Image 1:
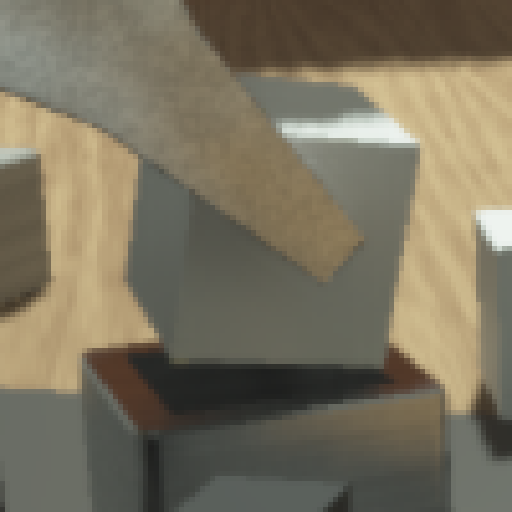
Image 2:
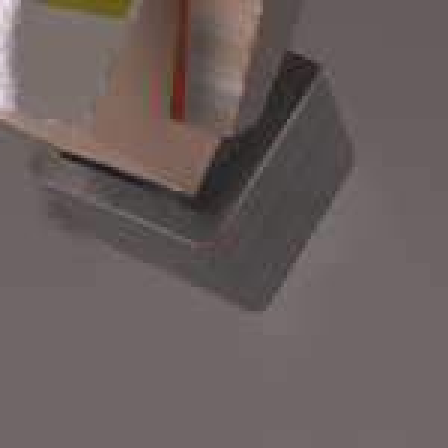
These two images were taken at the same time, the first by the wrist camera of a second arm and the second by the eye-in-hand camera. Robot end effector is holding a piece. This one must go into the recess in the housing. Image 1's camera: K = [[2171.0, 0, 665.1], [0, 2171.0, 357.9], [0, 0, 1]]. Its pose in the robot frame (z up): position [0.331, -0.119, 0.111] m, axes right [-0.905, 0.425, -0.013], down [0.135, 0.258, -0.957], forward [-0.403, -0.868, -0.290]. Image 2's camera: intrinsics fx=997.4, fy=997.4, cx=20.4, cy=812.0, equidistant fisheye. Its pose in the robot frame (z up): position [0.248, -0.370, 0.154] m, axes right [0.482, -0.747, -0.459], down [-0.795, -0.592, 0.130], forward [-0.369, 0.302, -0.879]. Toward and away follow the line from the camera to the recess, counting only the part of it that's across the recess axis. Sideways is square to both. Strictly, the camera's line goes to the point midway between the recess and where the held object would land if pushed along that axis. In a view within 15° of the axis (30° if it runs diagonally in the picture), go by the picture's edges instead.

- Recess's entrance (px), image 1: (256,368)
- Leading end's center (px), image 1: (251,324)
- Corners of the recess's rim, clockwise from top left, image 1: (123,355), (331,327), (396,382), (172,415)
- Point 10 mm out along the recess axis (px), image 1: (249,262)
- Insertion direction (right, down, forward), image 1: [0.01, 0.96, 0.29]
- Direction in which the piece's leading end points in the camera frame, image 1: [-0.20, 0.92, 0.32]
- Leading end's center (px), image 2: (162,101)
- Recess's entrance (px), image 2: (167,115)
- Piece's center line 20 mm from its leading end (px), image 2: (53,31)
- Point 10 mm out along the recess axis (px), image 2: (136,73)
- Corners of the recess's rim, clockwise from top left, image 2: (139,30), (282,76), (198,211), (58,157)
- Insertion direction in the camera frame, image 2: [0.46, -0.13, 0.88]
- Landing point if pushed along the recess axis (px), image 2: (174,117)
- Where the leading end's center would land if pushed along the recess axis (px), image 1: (254,366)
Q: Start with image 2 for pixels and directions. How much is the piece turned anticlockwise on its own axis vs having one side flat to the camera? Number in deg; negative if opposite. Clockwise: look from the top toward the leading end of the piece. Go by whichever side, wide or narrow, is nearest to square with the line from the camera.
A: 15
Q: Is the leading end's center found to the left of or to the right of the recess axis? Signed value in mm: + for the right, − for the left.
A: 0.5
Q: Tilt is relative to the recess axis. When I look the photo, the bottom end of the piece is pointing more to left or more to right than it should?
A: right
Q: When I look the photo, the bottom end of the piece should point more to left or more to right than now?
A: left
